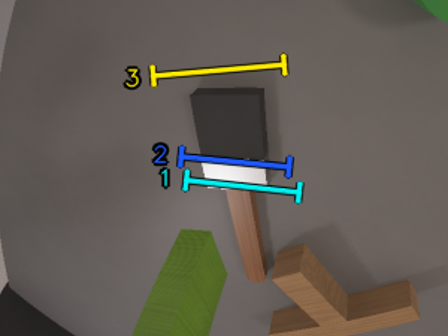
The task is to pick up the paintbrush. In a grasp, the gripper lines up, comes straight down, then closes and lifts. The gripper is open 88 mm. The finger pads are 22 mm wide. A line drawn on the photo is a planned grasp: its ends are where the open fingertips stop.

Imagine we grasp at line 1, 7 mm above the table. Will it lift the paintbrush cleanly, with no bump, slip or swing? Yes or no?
Yes
